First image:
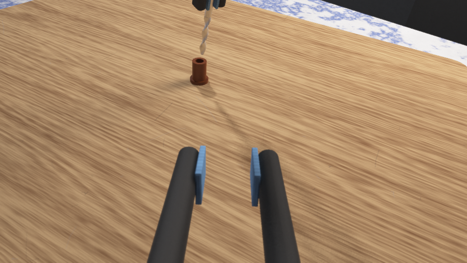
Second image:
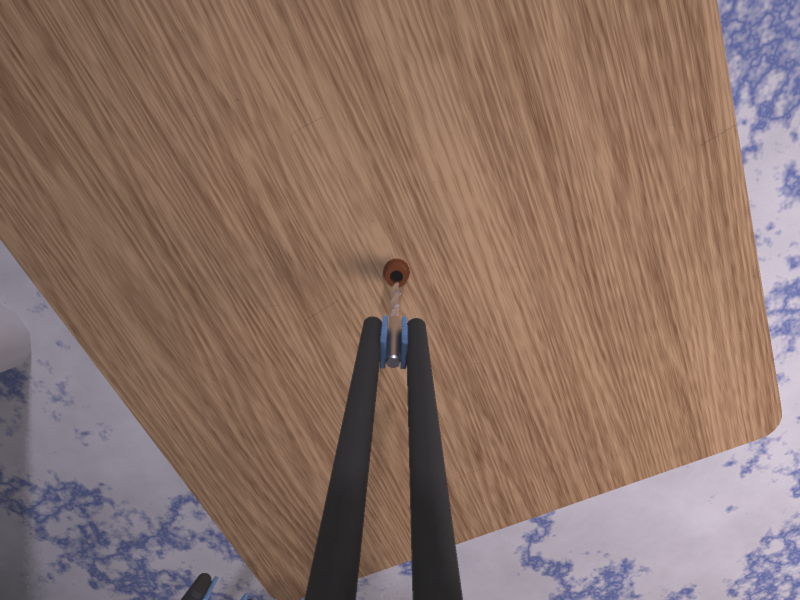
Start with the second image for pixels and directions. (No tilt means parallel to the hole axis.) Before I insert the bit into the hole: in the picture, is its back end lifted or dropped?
Dropped
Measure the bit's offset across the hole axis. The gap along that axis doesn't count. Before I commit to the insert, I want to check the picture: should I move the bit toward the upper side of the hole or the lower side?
Move it toward the upper side in the picture.
